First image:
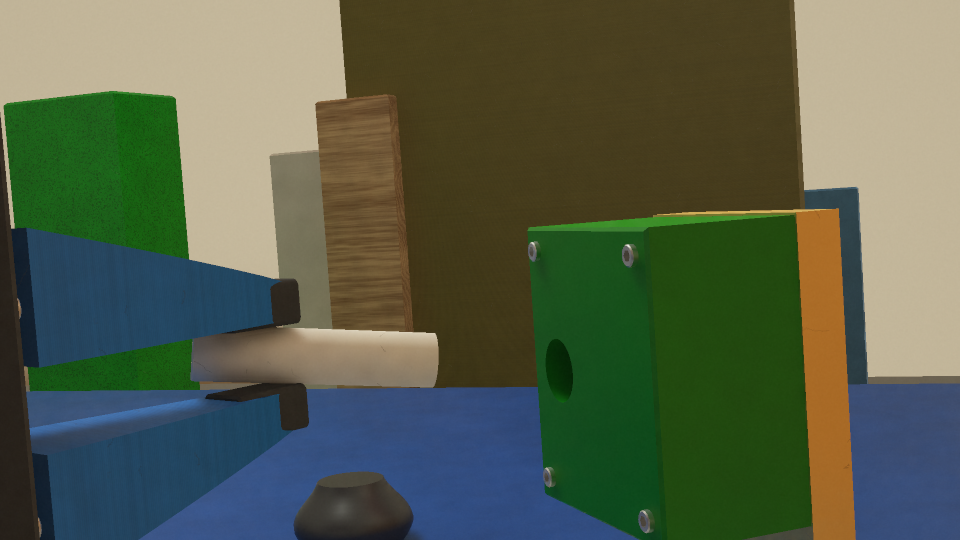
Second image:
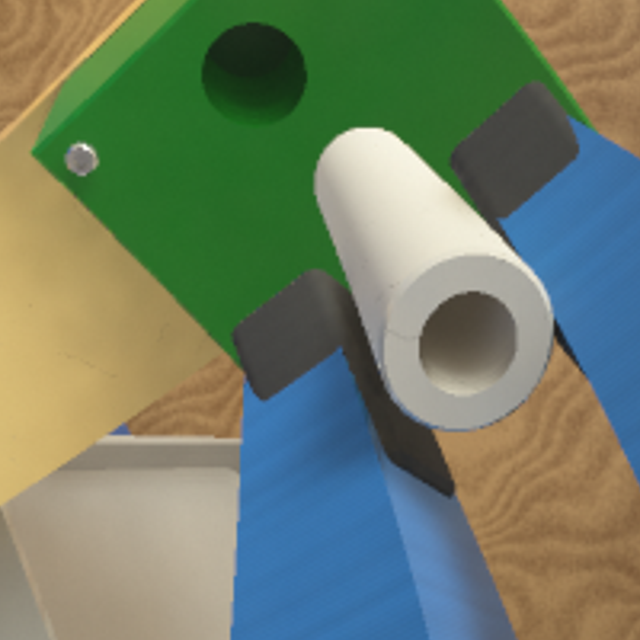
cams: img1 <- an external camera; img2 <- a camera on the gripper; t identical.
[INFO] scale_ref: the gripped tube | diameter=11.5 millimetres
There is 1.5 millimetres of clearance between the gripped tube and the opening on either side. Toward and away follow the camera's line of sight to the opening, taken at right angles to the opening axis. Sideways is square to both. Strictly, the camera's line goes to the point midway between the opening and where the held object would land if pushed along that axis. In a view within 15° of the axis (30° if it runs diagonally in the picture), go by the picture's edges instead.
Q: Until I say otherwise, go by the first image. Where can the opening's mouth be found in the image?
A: (558,370)
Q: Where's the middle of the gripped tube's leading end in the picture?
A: (433,360)
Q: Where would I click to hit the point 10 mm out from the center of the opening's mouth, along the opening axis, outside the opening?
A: (518,375)
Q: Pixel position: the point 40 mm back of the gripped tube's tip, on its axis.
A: (239,354)
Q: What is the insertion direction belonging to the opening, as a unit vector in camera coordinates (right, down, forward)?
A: [0.93, -0.09, 0.36]
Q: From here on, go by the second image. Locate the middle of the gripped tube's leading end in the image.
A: (366,182)
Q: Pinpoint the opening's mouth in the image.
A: (254,75)
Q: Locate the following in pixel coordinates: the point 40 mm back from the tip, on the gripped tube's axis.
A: (440,296)
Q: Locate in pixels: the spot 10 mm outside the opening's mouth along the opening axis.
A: (257,98)
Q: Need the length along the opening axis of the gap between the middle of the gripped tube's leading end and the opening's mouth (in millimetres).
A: 32.8 mm
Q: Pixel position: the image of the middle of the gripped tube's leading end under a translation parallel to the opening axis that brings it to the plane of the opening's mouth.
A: (334,89)
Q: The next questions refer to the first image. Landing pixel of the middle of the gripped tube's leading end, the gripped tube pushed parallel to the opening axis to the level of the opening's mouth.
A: (573,343)
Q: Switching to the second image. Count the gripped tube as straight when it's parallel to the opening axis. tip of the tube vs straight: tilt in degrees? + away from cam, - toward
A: +11°
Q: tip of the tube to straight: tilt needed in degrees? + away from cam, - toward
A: -11°
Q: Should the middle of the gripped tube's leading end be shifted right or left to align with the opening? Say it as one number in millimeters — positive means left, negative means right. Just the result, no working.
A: 10.4
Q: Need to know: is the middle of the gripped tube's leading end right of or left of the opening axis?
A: Right
